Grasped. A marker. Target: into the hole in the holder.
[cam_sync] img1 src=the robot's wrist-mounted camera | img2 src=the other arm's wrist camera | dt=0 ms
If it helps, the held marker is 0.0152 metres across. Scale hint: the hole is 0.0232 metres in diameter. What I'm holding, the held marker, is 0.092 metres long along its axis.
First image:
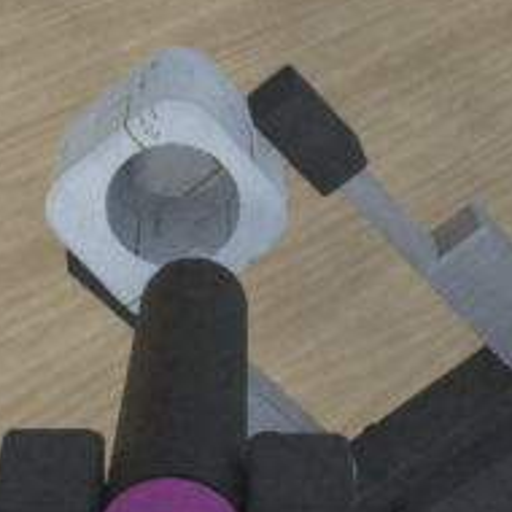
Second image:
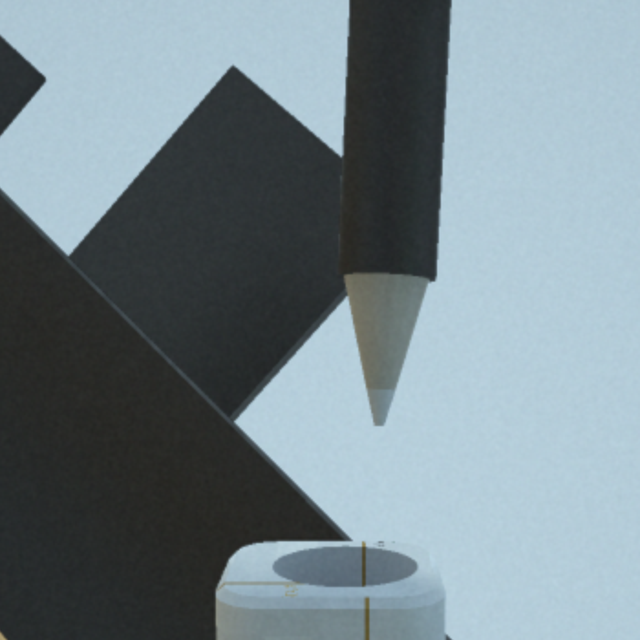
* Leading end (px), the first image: (199, 251)
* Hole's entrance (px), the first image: (172, 206)
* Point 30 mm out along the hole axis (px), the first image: (167, 288)
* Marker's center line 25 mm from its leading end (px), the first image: (193, 314)
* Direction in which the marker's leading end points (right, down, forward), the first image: [0.02, -0.24, 0.97]
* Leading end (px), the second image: (379, 425)
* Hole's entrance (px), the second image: (345, 565)
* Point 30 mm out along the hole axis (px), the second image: (345, 377)
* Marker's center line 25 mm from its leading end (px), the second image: (387, 262)
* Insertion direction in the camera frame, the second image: [0.00, 0.98, 0.17]
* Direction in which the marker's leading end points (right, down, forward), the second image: [-0.05, 1.00, 0.08]
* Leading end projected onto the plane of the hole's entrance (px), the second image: (378, 567)
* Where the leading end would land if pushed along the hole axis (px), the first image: (200, 192)

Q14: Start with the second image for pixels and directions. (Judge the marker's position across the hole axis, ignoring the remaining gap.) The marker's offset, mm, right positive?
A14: 5 mm

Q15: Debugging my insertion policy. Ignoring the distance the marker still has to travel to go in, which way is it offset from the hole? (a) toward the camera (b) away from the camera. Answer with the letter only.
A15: a

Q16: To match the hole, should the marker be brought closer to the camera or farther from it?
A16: Farther

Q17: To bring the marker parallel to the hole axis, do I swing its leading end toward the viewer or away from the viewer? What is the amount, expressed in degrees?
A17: 5° away

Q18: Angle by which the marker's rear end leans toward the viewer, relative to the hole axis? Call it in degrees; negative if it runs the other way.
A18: -5

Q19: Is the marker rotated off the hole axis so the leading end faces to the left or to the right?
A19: Left

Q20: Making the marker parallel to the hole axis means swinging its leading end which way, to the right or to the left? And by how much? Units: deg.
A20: 3° right
